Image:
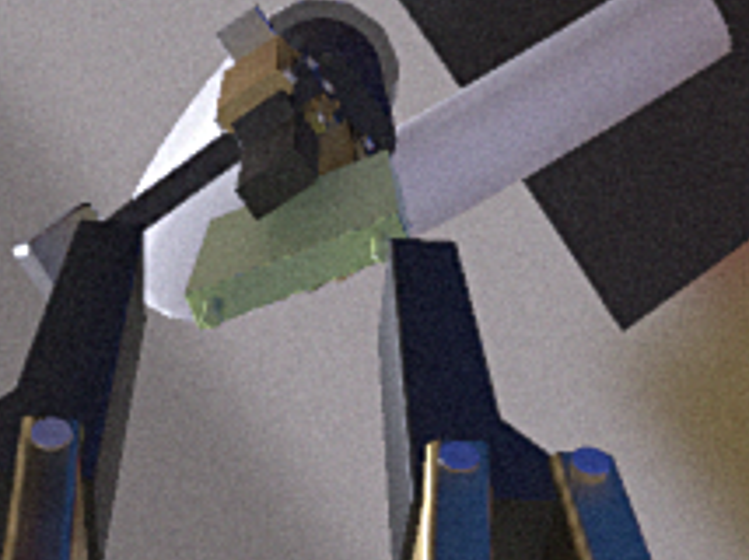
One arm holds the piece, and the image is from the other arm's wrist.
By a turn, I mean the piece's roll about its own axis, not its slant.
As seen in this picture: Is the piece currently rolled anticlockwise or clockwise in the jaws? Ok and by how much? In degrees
Clockwise, 13°
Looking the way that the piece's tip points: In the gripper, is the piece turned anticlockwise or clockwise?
Anticlockwise
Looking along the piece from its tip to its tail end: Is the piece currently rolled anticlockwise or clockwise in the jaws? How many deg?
Clockwise, 13°
